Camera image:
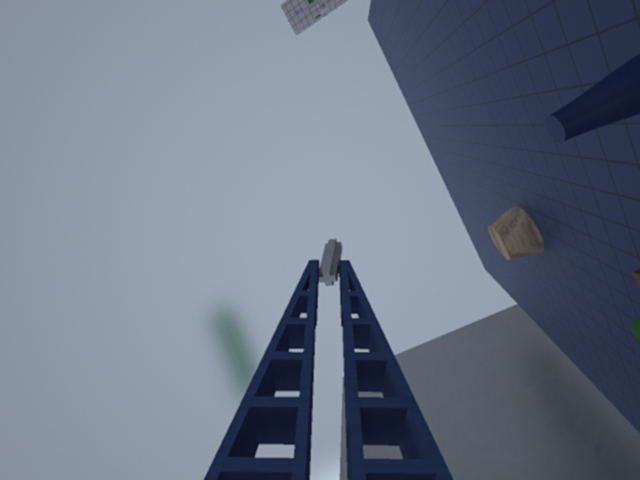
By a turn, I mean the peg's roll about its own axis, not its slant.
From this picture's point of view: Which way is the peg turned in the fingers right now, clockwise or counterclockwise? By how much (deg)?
13° counterclockwise
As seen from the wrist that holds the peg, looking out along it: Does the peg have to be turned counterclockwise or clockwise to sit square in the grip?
Clockwise
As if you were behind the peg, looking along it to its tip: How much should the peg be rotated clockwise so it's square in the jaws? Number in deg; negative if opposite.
13
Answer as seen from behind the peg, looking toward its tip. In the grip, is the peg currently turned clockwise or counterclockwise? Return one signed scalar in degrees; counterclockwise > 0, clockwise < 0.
13
